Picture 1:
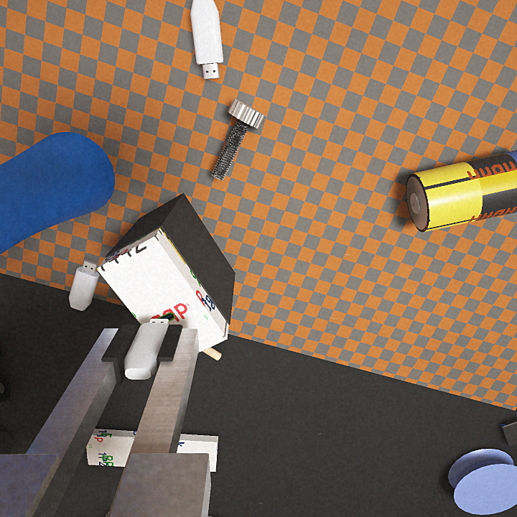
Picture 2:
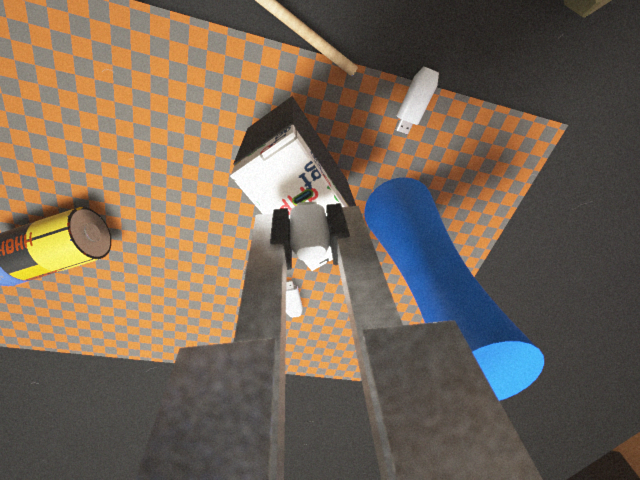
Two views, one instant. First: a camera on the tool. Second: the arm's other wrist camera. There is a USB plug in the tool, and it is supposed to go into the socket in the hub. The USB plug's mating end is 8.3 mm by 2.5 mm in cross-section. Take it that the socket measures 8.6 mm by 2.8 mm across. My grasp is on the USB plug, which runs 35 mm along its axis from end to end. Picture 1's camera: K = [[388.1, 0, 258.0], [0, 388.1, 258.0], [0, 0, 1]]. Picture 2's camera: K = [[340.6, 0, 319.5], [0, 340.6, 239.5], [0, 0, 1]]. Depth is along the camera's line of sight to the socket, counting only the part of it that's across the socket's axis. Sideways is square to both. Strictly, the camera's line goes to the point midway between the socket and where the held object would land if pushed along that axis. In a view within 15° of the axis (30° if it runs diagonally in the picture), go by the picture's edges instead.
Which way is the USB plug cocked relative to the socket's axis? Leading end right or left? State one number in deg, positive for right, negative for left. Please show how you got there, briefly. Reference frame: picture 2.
Leading end at (306, 204)
30 mm back along its center line: (310, 244)
If it were straight, that would be at (310, 244)
The difference has a component of 0.0 px left
At about 3.0 px/mm, that's 0.0 / 3.0 = 0.0 mm
Its rear end leans asin(0.0 / 30) = 0° that way
Answer: 0
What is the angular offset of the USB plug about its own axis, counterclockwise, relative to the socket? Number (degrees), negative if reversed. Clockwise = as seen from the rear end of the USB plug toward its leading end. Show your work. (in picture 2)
Across its leading end, its midline runs from (296, 205) to (316, 203)
Matched to the socket, that would run from (298, 209) to (315, 199)
So it's rolled about 29° clockwise
Answer: -29
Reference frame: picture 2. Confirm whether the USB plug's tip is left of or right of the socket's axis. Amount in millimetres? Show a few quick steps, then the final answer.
Leading end at (306, 204), socket at (302, 197)
Gap along the axis ≈ 3.9 mm
Pushed straight in, it lands at (306, 200)
Its miss has a component of 3.6 px right
Scale that way ≈ 2.41 px/mm
Offset = 3.6 / 2.41 = 1.5 mm
Answer: Right, 1.5 mm
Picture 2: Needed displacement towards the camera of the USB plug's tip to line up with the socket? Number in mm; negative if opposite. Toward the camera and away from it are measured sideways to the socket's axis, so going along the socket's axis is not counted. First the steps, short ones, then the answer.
Picture 2: leading end at (306, 204), socket at (302, 197)
Picture 1: leading end at (159, 320), socket at (165, 318)
Let g be the gap along the axis, d the offset away from picture 2's camera, and s the offset to the right in picture 2
s ≈ 1.5 mm
In picture 2 it looks 3.0 mm out along the axis: 0.43 g + 0.9 d - 0.01 s = 3.0
In picture 1 it looks 1.5 mm out along the axis: 0.57 g - 0.76 d + 0.31 s = 1.5
Solving: g = 3.8 mm, d = 1.5 mm
Answer: 1.5
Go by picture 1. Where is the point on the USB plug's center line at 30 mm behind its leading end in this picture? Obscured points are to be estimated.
(141, 364)
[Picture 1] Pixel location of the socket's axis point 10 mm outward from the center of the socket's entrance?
(160, 331)
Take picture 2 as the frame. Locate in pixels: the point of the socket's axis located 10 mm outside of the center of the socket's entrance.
(303, 208)
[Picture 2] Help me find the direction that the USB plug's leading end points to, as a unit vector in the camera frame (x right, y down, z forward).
[-0.07, -0.54, 0.84]
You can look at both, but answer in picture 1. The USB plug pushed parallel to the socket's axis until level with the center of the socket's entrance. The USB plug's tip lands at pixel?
(161, 316)
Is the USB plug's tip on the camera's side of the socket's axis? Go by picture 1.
Yes
